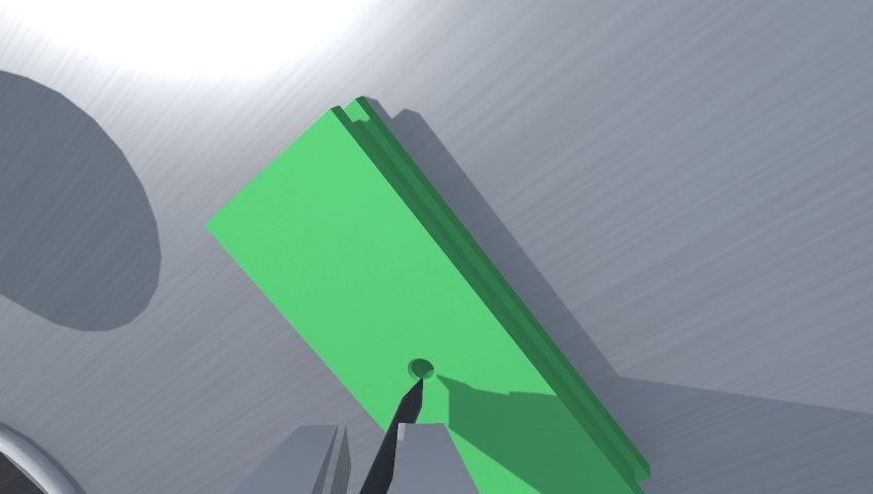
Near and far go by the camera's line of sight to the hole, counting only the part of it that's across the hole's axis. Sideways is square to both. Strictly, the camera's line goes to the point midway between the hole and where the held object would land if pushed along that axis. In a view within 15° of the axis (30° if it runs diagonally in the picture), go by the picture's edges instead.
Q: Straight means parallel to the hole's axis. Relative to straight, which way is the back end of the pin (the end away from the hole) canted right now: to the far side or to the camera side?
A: Far side
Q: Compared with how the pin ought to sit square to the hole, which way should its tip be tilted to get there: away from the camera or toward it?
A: Away from the camera
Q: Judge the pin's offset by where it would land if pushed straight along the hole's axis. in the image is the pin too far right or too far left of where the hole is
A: too far right
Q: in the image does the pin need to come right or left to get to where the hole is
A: left
